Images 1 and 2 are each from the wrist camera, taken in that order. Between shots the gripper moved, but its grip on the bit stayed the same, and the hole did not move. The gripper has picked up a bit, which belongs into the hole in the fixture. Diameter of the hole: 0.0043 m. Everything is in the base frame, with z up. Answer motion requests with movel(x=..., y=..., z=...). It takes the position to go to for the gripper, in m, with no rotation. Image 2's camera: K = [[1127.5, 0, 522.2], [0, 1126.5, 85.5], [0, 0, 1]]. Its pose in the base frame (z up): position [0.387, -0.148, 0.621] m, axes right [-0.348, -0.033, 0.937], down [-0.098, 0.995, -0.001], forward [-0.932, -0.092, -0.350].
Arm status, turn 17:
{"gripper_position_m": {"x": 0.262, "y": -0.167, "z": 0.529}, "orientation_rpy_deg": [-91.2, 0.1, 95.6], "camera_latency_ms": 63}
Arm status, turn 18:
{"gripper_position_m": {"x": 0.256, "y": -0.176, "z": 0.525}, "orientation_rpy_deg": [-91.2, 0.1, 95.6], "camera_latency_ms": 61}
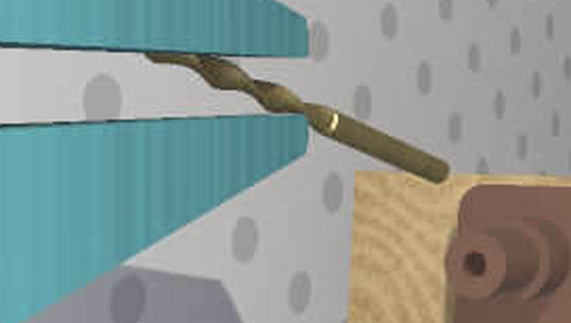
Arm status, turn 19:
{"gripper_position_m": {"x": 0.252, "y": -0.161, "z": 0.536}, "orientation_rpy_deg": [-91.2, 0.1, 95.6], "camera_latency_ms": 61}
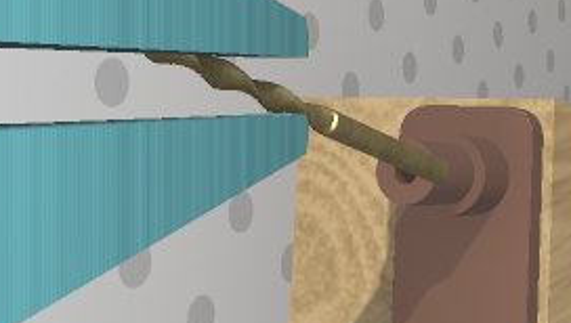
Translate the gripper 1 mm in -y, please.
movel(x=0.252, y=-0.162, z=0.536)
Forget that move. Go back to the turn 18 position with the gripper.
movel(x=0.256, y=-0.176, z=0.525)
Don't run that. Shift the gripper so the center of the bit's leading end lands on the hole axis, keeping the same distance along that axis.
movel(x=0.252, y=-0.161, z=0.527)
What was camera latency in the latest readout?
61 ms
